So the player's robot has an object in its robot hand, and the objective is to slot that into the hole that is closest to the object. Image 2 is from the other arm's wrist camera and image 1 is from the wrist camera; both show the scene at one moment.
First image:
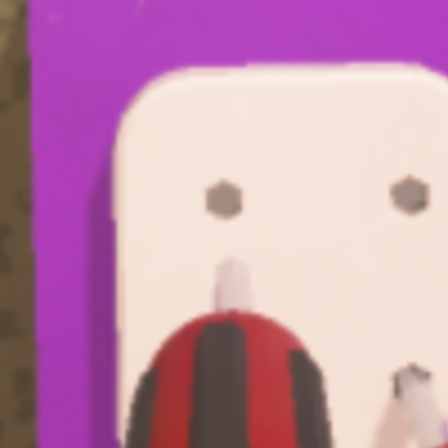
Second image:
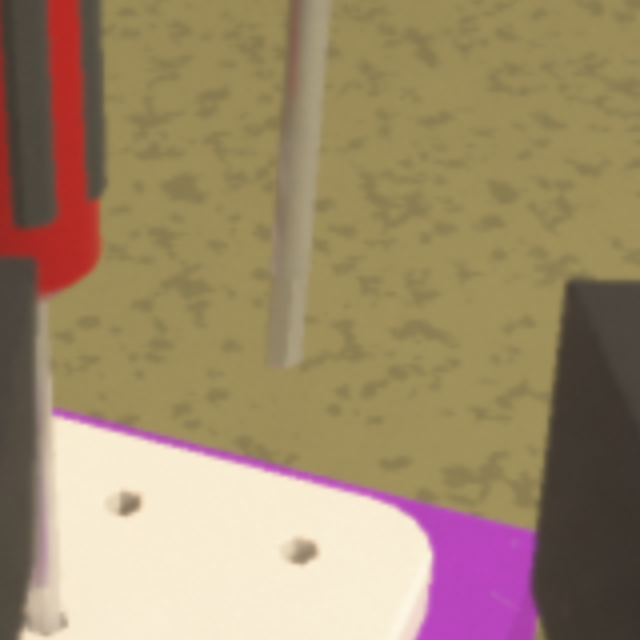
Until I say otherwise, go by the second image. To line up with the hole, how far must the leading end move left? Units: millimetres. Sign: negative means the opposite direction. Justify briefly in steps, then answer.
Leading end at [283, 359], hole at [298, 549]
Gap along the axis ≈ 23.1 mm
Pushed straight in, it lands at [277, 543]
Its miss has a component of 20.7 px left
Scale that way ≈ 10.06 px/mm
Offset = 20.7 / 10.06 = 2.1 mm
Answer: -2.1

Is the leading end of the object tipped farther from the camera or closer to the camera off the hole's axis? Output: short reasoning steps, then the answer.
Leading end at [283, 359]
30 mm back along its center line: [304, 73]
If it were straight, that would be at [291, 77]
The difference has a component of 4.7 px farther from the camera
At about 5.77 px/mm, that's 4.7 / 5.77 = 0.8 mm
Its tail end leans asin(0.8 / 30) = 2° that way, so its leading end points closer to the camera
Answer: closer

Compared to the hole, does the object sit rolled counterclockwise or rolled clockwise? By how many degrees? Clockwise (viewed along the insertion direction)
Unclear from this view: probably between 25 degrees clockwise and 4 degrees counterclockwise. A closer look or another angle would help.

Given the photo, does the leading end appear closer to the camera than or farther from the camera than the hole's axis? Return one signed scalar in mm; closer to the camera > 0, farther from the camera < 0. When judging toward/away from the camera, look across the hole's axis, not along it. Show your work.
Leading end at [283, 359], hole at [298, 549]
Gap along the axis ≈ 23.1 mm
Pushed straight in, it lands at [277, 543]
Its miss has a component of 5.0 px farther from the camera
Scale that way ≈ 6.78 px/mm
Offset = 5.0 / 6.78 = 0.7 mm
Answer: -0.7
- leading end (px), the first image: [232, 274]
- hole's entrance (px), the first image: [224, 202]
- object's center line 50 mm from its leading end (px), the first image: [232, 409]
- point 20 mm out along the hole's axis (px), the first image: [231, 243]
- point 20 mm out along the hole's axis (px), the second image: [304, 391]
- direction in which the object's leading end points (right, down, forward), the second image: [-0.01, 0.83, 0.56]
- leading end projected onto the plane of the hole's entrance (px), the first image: [223, 223]

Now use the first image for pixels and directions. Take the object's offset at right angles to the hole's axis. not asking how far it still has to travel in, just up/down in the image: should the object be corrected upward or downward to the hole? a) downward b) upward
b

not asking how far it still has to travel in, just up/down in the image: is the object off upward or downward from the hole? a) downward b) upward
a
